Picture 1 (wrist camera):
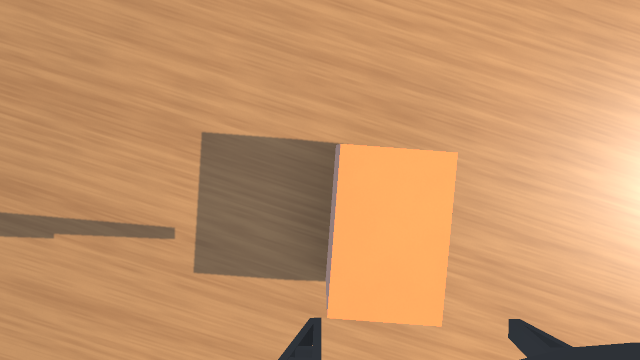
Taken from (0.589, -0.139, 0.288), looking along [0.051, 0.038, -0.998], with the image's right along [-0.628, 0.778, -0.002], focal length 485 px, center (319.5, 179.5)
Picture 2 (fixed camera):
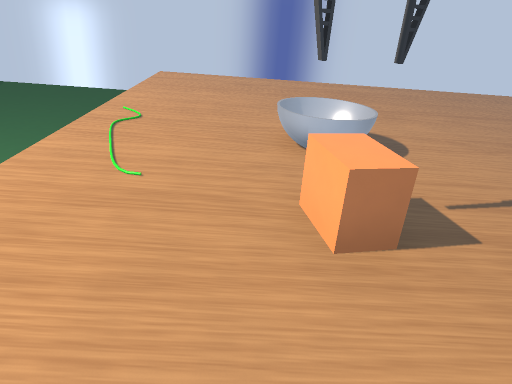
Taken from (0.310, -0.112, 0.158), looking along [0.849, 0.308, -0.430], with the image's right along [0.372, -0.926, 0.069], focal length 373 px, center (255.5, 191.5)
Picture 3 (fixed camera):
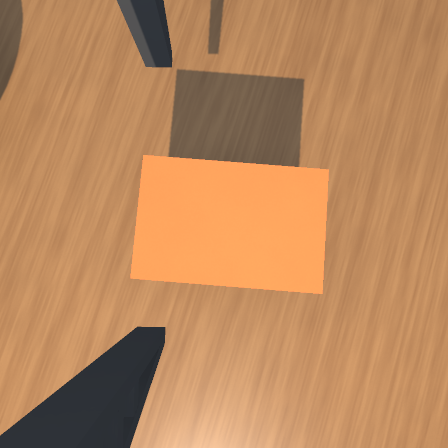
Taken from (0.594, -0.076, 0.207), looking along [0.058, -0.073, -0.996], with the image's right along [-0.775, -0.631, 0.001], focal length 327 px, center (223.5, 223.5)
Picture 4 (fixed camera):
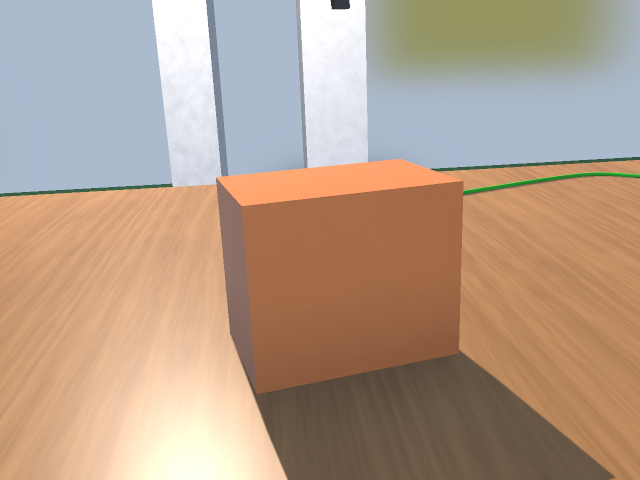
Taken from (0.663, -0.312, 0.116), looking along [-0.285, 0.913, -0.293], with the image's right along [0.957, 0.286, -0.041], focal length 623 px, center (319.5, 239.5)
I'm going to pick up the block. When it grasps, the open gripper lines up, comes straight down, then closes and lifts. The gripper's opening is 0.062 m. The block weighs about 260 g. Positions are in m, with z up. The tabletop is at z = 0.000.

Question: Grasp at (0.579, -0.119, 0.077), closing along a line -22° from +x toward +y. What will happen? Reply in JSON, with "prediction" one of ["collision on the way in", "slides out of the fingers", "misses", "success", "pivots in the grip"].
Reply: {"prediction": "misses"}
